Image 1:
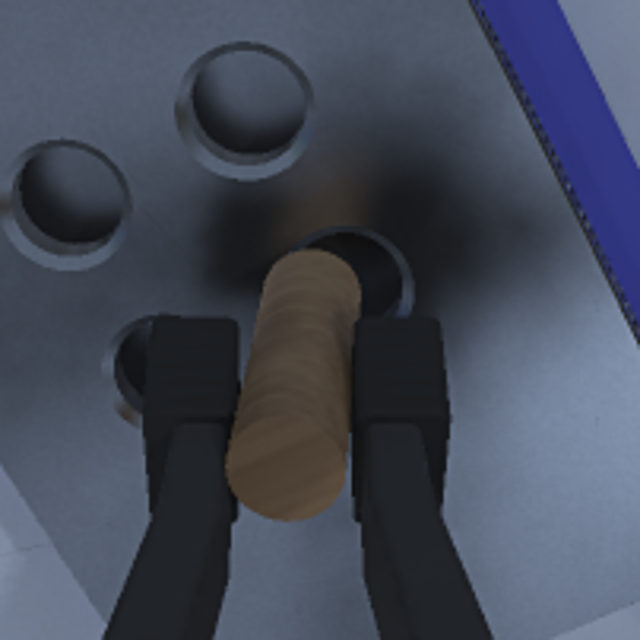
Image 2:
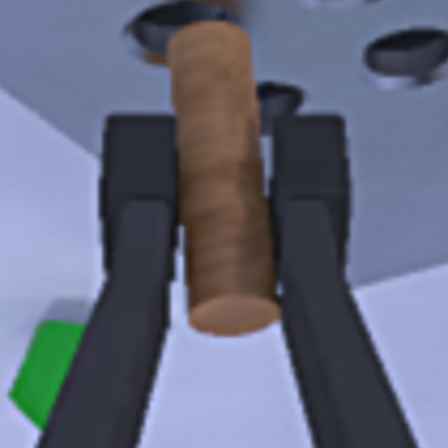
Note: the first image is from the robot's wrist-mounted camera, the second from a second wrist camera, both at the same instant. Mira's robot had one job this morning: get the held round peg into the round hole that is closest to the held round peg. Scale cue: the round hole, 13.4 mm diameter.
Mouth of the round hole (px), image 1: [345, 291]
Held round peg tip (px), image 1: [311, 294]
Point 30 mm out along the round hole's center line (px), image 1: [333, 398]
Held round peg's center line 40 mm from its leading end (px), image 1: [285, 468]
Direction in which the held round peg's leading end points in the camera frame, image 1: [0.08, -0.45, 0.89]
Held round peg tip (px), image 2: [209, 46]
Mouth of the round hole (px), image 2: [180, 35]
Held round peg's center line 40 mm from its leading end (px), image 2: [233, 315]
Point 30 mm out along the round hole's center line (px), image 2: [195, 234]
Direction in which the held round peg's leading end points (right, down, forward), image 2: [-0.08, -0.85, 0.52]
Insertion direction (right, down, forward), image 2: [-0.07, -0.88, 0.47]
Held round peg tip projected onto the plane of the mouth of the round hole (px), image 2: [208, 34]
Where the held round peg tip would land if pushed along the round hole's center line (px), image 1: [312, 288]

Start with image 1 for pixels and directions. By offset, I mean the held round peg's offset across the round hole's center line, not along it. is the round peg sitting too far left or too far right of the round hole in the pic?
too far left

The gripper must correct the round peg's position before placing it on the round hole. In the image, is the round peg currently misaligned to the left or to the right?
To the left

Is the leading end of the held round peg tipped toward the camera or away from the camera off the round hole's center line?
Toward

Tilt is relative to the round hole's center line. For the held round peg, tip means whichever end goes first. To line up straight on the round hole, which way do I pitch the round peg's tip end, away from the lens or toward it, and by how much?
Away from the lens, 2.9°

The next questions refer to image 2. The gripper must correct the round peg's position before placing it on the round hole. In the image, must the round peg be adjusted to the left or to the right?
To the left
